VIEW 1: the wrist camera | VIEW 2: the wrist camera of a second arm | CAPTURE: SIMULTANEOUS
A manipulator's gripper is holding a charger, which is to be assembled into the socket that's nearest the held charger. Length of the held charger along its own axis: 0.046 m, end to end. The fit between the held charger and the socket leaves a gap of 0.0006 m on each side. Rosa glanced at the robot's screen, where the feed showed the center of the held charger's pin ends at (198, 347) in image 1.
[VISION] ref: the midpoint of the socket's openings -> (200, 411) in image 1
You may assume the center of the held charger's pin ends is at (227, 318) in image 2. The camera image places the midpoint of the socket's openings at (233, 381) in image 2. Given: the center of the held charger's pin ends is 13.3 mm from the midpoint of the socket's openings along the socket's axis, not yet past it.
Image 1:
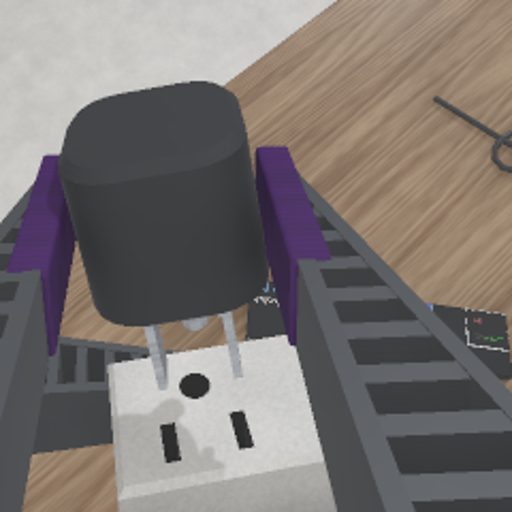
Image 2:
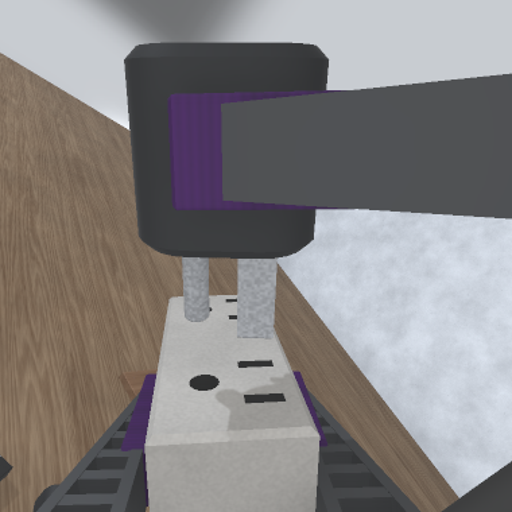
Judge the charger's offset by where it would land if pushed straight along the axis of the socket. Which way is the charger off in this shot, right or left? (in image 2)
It's off to the left.

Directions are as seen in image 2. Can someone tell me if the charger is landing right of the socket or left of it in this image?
It's landing left of it.

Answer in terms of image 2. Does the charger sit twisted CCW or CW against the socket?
It sits twisted 7° CW.

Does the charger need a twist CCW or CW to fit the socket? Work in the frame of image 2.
It needs a 7° twist CCW.

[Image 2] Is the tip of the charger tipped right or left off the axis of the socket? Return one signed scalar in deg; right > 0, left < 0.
-1

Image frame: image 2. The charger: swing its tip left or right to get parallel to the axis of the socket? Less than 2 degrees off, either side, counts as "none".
none

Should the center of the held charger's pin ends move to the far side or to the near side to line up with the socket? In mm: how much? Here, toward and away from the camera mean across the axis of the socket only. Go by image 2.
0.4 mm to the near side

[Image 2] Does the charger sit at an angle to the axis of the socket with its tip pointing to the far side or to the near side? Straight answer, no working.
far side
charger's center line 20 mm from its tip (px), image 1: (178, 254)
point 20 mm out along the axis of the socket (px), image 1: (194, 320)
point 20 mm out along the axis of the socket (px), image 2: (233, 285)
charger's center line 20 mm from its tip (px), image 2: (228, 216)
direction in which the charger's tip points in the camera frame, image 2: [0.00, 0.92, 0.39]
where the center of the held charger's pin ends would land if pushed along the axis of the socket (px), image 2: (228, 380)
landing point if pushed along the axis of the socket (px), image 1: (201, 406)
